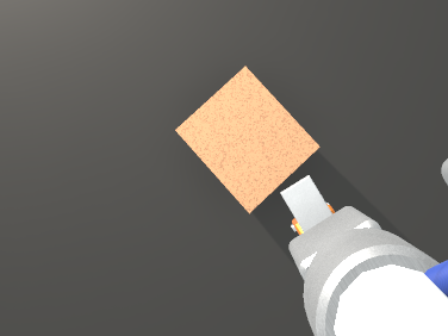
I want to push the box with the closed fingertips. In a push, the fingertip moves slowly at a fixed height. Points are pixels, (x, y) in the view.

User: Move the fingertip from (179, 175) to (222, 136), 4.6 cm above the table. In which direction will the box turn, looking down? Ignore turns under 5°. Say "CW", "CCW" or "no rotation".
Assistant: CW
